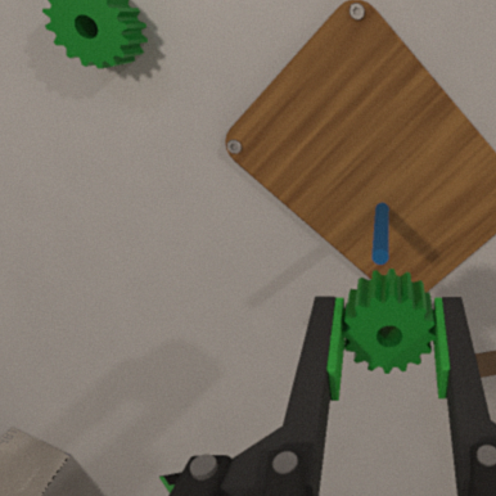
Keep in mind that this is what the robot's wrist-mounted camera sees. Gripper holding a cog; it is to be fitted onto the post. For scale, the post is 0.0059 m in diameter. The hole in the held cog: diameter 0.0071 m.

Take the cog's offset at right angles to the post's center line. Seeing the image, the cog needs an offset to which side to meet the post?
The left
